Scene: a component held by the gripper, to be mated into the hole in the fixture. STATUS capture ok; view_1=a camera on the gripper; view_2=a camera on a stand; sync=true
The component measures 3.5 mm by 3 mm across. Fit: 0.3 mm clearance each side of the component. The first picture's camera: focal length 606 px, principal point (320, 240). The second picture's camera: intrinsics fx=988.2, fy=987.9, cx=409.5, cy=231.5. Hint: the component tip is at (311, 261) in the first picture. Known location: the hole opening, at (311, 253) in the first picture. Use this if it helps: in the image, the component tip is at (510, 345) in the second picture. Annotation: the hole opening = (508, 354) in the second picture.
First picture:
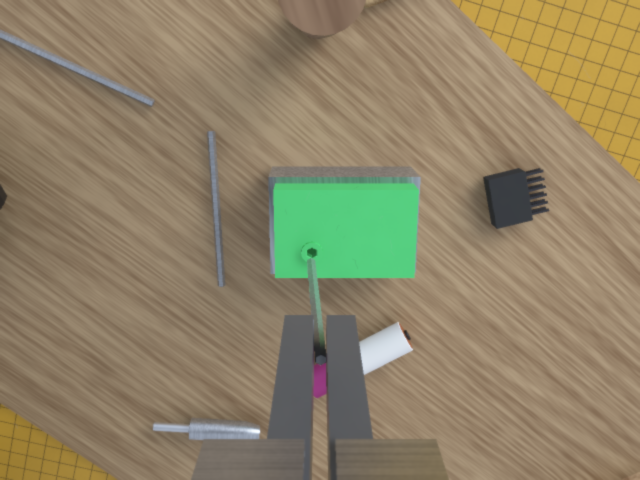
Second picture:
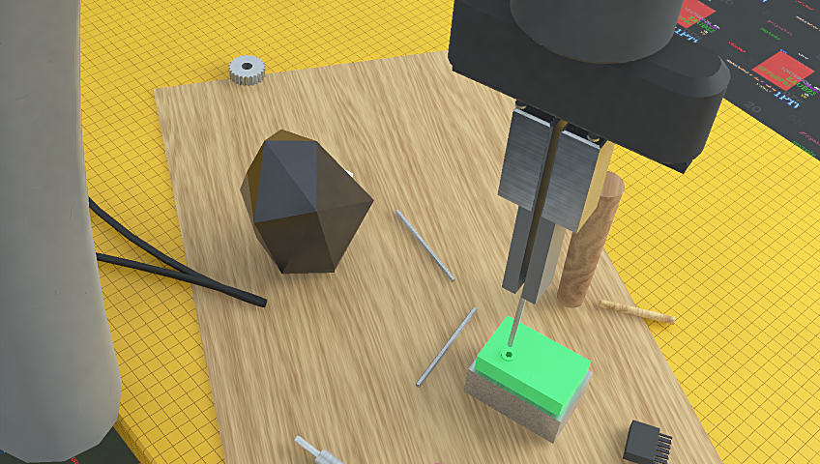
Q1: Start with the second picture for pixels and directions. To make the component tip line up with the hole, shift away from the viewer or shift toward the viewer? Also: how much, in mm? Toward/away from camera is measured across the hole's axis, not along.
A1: away, 0.3 mm
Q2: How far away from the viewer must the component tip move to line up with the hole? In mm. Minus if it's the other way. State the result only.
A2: 0.3
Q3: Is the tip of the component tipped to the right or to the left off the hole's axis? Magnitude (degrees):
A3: left, 1°
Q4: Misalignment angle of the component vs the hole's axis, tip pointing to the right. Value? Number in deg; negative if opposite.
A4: -1
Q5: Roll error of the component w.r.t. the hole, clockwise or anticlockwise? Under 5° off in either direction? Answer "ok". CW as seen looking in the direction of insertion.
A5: ok
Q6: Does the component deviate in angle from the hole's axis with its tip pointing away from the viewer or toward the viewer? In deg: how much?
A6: away, 4°
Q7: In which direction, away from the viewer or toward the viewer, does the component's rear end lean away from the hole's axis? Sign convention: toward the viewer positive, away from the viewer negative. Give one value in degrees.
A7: 4
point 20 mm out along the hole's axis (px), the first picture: (312, 270)
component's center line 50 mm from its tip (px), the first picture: (317, 325)
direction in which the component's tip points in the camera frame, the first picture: [-0.05, -0.34, 0.94]
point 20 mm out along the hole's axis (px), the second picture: (513, 333)
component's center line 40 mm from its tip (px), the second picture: (521, 304)
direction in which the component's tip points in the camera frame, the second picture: [-0.07, 0.62, 0.79]
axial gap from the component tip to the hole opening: 9.1 mm
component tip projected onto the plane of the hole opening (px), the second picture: (507, 354)
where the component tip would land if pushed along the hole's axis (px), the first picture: (310, 254)
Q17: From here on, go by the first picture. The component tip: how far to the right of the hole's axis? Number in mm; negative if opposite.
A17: -0.4
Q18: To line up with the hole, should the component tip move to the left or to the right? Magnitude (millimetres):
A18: right, 0.4 mm
